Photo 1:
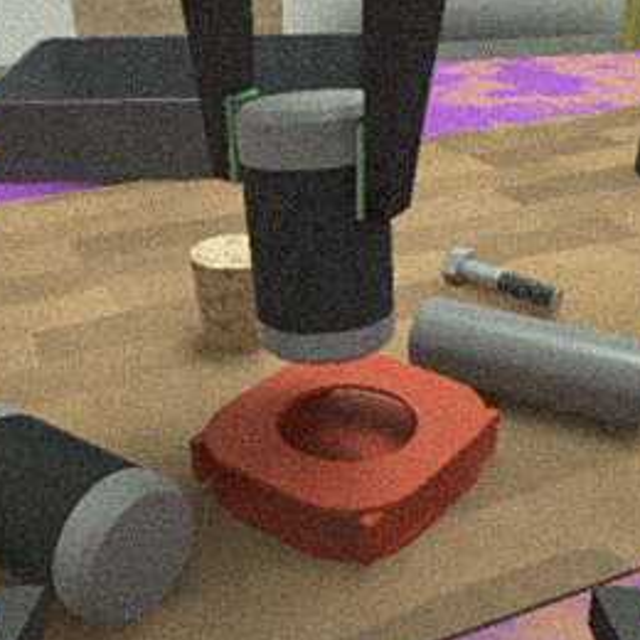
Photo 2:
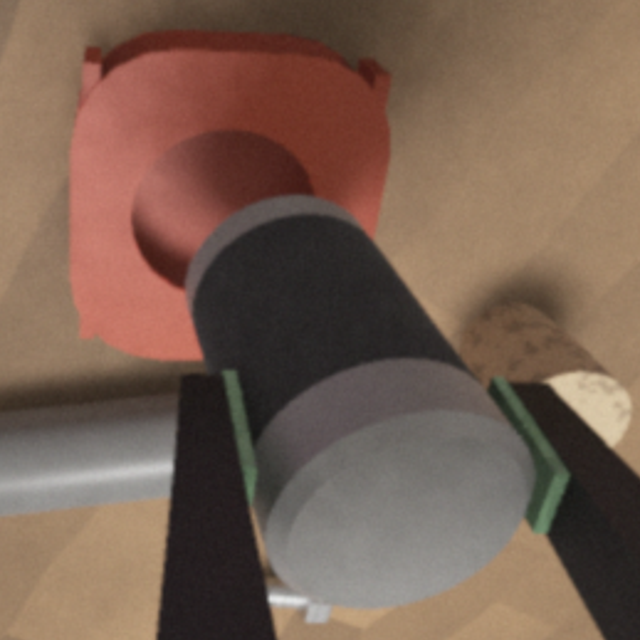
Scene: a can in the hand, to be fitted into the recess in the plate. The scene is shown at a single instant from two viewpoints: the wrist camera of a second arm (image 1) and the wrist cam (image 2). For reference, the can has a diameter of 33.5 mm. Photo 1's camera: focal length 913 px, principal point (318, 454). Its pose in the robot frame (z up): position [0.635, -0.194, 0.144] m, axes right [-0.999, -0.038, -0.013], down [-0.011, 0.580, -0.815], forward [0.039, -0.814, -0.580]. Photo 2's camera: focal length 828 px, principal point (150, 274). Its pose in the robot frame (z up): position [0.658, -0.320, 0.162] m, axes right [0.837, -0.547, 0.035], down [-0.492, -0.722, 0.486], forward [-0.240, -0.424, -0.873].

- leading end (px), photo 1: (327, 341)
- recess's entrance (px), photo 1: (347, 420)
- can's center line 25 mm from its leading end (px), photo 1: (320, 241)
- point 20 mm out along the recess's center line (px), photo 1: (347, 351)
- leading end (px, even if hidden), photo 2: (277, 275)
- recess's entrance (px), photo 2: (223, 218)
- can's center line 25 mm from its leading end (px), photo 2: (322, 365)
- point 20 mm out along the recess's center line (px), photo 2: (236, 267)
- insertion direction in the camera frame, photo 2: [-0.04, -0.49, 0.87]
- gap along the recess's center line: 20 mm
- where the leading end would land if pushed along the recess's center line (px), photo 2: (260, 226)
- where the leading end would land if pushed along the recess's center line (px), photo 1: (328, 408)
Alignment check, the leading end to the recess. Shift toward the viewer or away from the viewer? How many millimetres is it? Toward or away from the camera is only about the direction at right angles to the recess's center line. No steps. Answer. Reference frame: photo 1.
6 mm toward
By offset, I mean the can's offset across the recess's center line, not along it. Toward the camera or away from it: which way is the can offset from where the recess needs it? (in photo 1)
Away
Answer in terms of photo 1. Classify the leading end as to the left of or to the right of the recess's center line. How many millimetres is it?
5 mm left
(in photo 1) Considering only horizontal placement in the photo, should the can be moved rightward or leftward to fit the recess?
It should be moved rightward.
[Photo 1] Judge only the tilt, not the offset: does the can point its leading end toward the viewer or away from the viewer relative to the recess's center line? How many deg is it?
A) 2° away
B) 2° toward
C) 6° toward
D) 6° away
C
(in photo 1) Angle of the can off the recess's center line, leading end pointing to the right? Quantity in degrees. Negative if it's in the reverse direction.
3
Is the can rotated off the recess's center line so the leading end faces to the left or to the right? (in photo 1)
right
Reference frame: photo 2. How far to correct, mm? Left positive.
6 mm
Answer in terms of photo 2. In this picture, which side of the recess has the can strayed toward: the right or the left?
It has strayed toward the right.
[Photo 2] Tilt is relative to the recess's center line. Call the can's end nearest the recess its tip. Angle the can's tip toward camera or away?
away
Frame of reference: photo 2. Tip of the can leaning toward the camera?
Yes
